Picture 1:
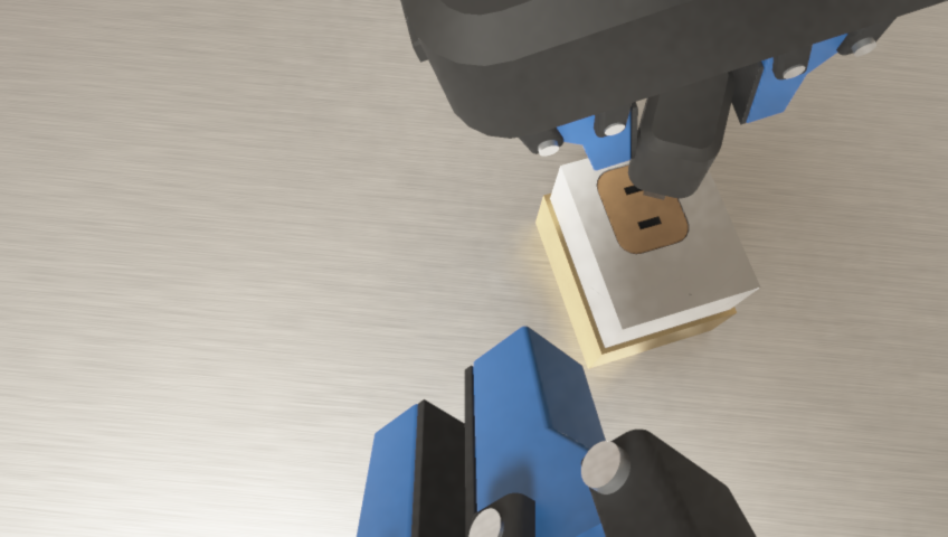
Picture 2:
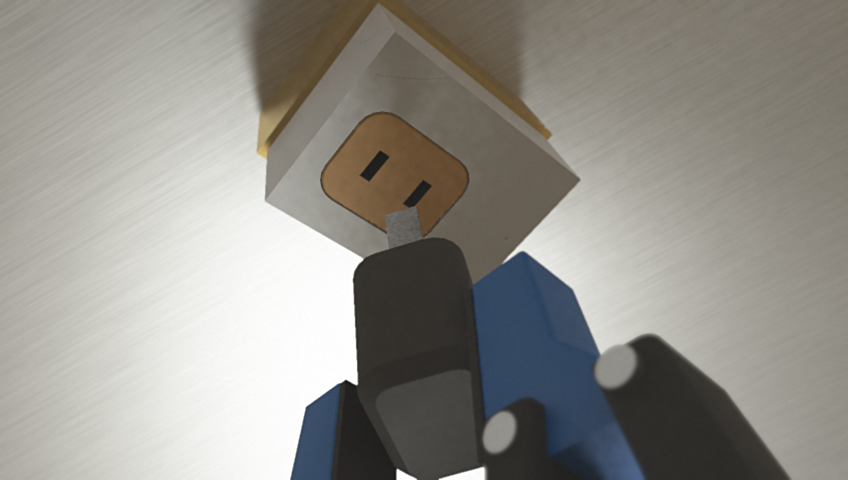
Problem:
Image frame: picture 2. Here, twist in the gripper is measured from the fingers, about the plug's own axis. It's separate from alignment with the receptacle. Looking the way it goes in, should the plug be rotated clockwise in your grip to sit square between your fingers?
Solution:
No
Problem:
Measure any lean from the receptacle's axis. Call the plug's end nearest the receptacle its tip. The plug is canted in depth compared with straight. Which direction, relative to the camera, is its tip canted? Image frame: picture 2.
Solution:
Toward the camera
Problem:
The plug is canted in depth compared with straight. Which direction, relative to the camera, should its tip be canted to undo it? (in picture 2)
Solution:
Away from the camera
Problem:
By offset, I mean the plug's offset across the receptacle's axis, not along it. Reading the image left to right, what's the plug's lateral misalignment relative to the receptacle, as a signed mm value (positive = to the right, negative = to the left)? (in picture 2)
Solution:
-1 mm
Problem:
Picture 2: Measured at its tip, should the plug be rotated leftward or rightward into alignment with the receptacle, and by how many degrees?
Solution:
Leftward, 5°
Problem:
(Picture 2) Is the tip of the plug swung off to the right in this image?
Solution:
Yes.
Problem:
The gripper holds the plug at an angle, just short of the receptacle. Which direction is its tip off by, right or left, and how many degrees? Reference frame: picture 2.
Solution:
Right, 5 degrees
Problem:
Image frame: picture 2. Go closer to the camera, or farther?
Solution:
Closer.
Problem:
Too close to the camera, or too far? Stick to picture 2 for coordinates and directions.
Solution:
Too far.
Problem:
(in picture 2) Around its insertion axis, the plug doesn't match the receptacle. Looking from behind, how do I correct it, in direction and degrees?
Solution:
Counter-clockwise by 34°
